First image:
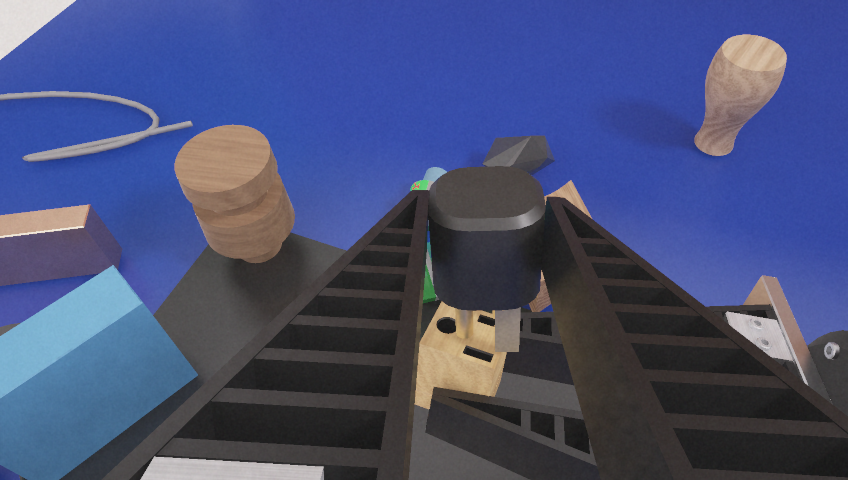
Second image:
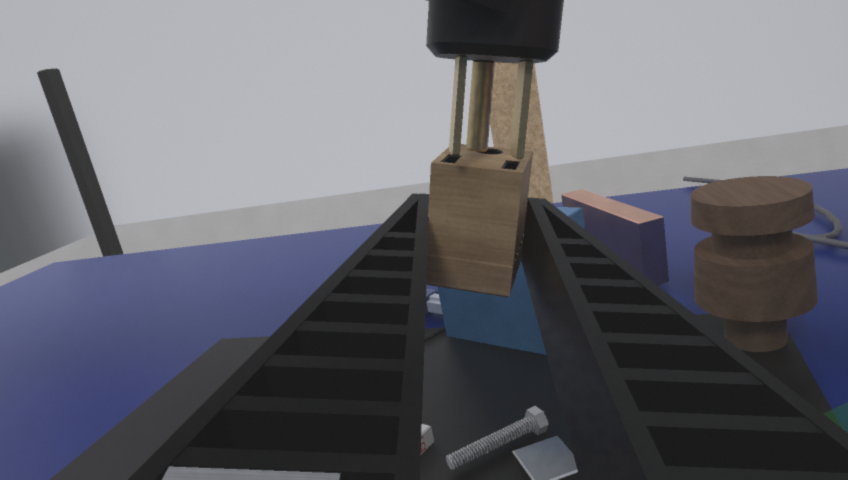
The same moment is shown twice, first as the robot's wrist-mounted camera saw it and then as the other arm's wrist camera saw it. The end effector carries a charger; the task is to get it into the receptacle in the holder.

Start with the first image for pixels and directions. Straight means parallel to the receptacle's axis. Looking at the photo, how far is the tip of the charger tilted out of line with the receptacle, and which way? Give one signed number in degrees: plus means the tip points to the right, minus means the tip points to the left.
7°

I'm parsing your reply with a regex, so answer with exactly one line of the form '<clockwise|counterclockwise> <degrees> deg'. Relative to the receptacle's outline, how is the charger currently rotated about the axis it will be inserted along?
counterclockwise 19 deg

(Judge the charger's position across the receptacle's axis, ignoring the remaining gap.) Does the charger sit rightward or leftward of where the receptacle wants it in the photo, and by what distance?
Rightward, 5.2 mm

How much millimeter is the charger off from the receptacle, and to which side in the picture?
5.2 mm to the right

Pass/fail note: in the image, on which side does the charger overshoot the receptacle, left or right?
Right

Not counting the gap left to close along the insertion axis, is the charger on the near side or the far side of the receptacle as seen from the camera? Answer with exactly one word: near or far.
near

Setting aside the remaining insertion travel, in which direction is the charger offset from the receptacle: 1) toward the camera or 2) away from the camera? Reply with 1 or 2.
1
